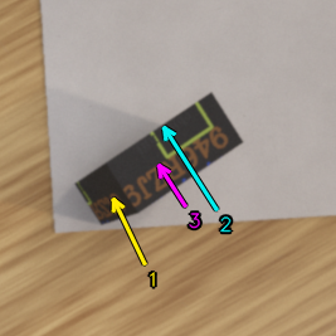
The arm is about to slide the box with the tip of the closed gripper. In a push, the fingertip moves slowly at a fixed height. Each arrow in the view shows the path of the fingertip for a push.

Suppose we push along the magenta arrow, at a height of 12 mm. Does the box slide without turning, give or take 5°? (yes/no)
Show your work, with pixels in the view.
The push goes from (185, 205) to (159, 165).
In the view, it goes mostly up.
The center of mass is at (151, 164). Projected to the push's height, it's at (139, 171).
The push's line passes right of the center of mass.
Pushing up, right of the center of mass, turns it counterclockwise.
Answer: no
